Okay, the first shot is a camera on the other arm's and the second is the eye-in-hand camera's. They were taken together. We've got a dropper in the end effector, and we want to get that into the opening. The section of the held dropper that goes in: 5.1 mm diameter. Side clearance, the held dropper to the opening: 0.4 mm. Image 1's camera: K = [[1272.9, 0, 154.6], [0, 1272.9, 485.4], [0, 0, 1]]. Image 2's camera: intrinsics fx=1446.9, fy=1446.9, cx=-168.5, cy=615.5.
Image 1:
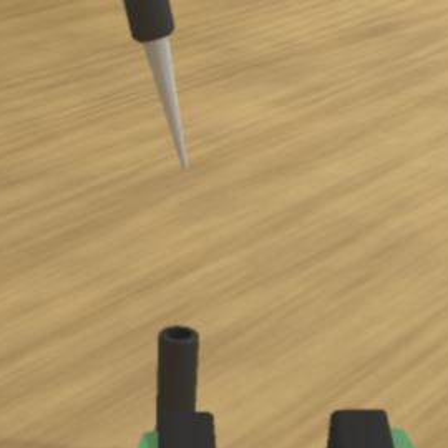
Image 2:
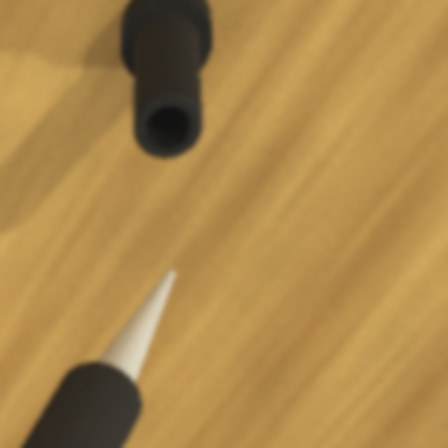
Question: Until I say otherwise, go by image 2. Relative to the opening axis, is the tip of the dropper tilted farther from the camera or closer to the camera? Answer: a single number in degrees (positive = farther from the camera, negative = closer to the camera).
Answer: 3.5
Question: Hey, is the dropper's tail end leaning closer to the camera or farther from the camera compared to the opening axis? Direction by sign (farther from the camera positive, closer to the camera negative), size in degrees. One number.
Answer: -3.5
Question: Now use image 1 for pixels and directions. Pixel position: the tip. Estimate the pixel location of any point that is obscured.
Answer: [184, 168]
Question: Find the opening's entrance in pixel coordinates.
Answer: [178, 333]
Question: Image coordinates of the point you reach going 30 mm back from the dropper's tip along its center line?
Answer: [148, 12]
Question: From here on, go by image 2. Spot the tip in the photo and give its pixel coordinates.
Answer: [170, 273]
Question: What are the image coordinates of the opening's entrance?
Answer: [167, 127]
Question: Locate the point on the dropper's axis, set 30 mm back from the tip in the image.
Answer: [88, 419]
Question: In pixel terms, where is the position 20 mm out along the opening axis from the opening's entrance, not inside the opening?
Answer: [169, 203]
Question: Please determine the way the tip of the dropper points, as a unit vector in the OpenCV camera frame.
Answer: [0.42, -0.62, 0.66]
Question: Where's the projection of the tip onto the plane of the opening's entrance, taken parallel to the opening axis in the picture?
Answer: [167, 127]
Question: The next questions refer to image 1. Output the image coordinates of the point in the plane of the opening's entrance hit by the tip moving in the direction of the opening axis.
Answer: [178, 333]
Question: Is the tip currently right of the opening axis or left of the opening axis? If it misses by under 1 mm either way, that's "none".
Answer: none
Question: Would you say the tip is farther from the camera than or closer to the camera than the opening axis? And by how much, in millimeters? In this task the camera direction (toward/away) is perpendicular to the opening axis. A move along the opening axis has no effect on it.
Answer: 0.0 mm
